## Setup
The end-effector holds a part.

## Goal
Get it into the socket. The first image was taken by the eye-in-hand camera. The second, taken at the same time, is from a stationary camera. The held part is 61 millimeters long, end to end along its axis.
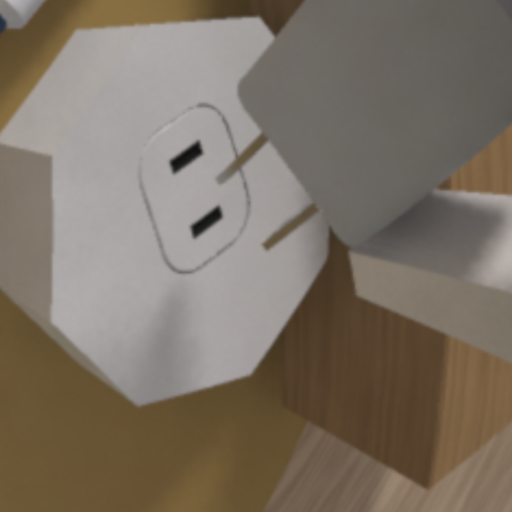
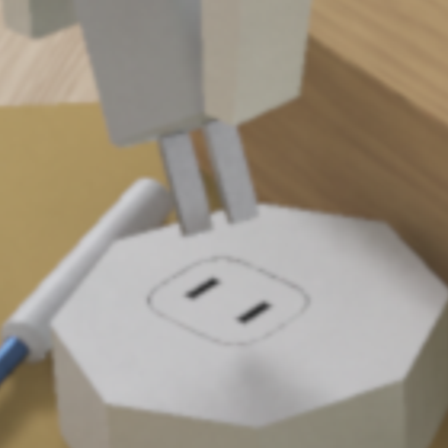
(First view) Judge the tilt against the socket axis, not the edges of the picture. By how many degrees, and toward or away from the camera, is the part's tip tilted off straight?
11 degrees, away from the camera.
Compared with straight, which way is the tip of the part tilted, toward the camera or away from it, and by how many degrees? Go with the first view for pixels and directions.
Away from the camera, 11°
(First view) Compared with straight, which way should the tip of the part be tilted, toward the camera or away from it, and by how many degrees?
Toward the camera, 11°
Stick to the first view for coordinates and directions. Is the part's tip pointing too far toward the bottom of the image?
Yes
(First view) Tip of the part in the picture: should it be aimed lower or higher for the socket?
higher
